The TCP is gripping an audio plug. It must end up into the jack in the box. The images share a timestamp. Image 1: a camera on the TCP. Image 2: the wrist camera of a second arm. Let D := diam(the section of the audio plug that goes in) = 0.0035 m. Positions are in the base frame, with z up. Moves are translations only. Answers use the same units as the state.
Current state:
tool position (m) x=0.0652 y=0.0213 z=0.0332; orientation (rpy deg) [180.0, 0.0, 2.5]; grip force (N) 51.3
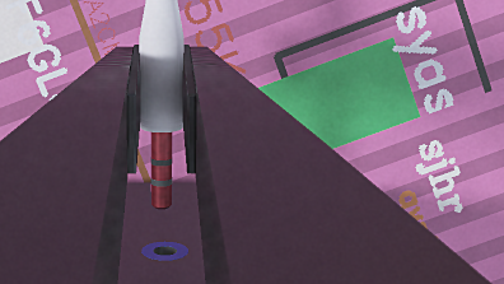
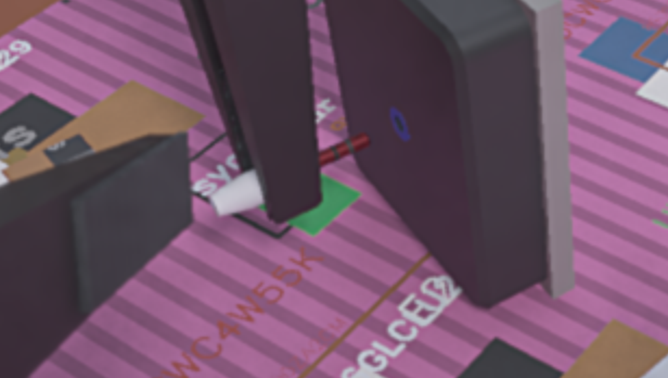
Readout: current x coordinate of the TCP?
0.0652

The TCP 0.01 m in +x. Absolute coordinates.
x=0.0752 y=0.0213 z=0.0332
